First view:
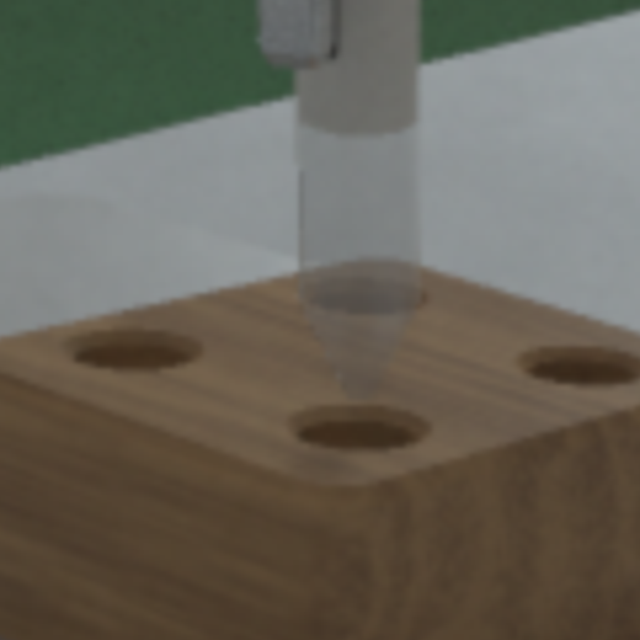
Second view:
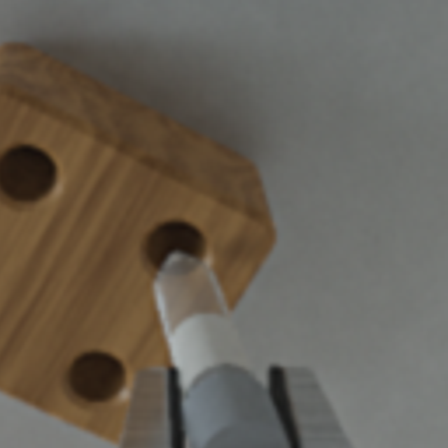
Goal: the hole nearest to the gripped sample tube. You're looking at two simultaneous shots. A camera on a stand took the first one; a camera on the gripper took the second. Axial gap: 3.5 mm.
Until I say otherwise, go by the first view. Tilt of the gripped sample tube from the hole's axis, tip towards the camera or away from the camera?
away
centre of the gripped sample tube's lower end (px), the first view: (360, 395)
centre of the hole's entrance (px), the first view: (358, 426)
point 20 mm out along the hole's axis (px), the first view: (362, 244)
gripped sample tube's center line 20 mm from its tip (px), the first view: (358, 218)
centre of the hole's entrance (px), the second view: (176, 251)
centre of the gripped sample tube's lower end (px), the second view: (176, 259)
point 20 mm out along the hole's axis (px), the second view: (181, 302)
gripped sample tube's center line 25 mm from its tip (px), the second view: (198, 325)
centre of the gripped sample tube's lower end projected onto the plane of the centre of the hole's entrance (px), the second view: (175, 251)
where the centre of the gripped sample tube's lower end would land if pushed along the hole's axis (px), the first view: (359, 426)

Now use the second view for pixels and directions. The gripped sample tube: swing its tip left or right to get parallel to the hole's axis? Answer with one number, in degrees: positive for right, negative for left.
+7

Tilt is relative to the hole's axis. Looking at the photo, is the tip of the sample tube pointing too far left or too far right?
It's pointing too far left.
